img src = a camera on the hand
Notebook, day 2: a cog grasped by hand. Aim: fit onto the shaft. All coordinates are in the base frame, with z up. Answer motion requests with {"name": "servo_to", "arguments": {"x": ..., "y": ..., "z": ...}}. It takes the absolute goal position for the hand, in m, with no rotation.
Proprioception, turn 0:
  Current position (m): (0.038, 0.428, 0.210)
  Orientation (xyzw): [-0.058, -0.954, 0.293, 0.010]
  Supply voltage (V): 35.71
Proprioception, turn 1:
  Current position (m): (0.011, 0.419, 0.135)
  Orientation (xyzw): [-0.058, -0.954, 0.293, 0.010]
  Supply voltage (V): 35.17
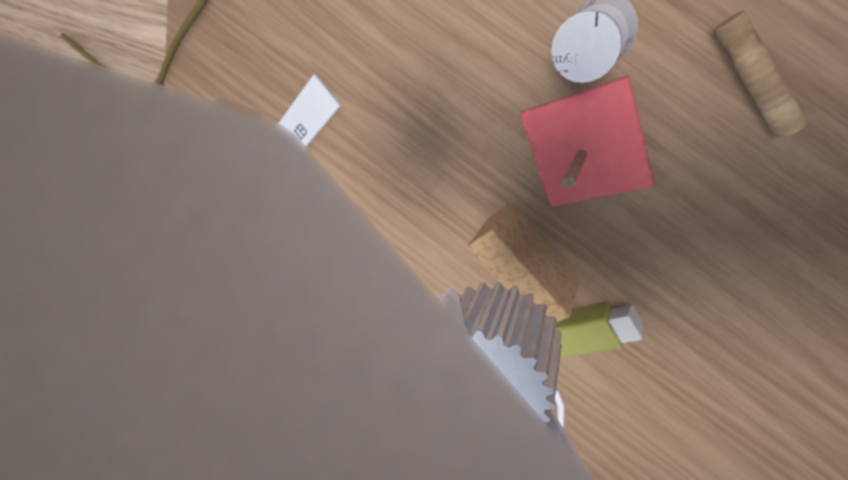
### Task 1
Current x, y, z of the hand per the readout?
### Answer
(0.011, 0.419, 0.135)
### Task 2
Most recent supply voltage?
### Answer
35.17 V
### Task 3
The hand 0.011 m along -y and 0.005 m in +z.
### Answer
{"name": "servo_to", "arguments": {"x": 0.011, "y": 0.408, "z": 0.140}}
